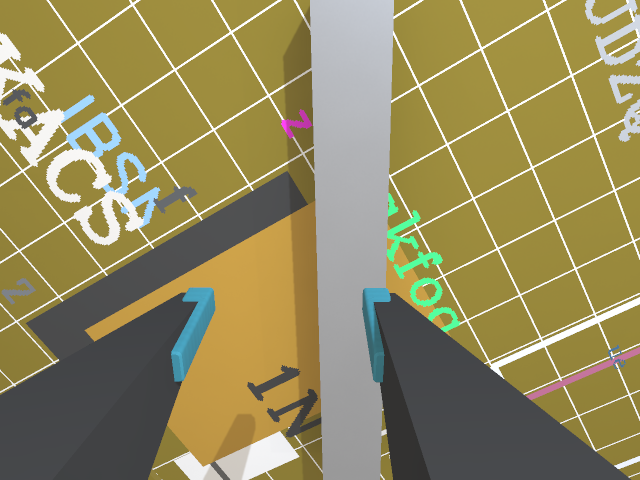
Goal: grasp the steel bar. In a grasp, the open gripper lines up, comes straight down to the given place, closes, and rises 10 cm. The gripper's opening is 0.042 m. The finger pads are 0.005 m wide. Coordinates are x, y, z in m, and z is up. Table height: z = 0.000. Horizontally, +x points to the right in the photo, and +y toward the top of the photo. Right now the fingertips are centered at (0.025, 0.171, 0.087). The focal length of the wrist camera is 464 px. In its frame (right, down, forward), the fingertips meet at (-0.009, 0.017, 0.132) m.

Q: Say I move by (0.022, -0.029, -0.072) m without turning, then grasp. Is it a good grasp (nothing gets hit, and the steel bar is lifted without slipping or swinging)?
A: Yes.

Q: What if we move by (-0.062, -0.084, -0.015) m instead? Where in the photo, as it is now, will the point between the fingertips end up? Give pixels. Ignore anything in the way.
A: (134, 477)

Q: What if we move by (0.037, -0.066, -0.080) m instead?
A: (377, 343)

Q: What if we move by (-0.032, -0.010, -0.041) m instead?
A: (211, 271)

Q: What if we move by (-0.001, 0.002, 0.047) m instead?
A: (262, 405)
